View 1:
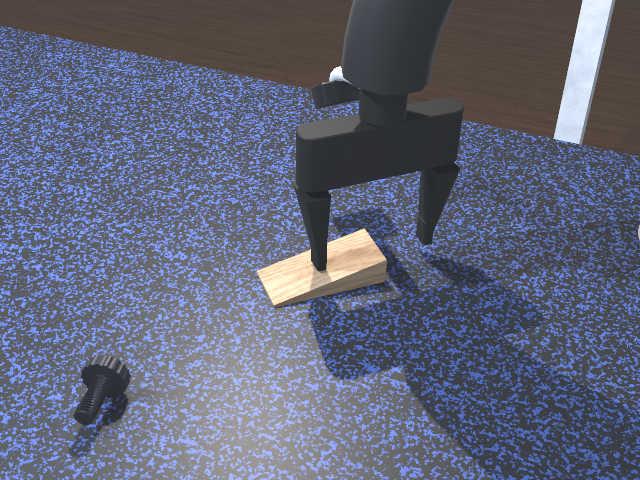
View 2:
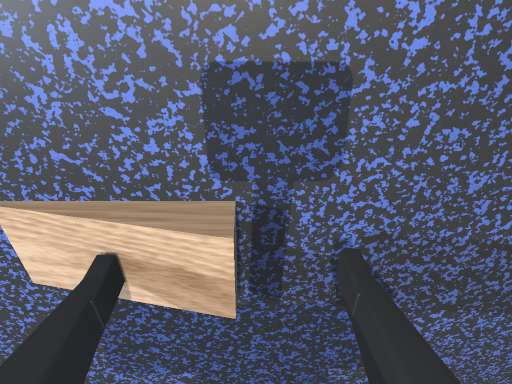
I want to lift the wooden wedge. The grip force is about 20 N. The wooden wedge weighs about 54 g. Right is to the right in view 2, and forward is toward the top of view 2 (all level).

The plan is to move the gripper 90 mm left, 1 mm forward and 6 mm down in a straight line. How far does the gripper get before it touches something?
About 50 mm
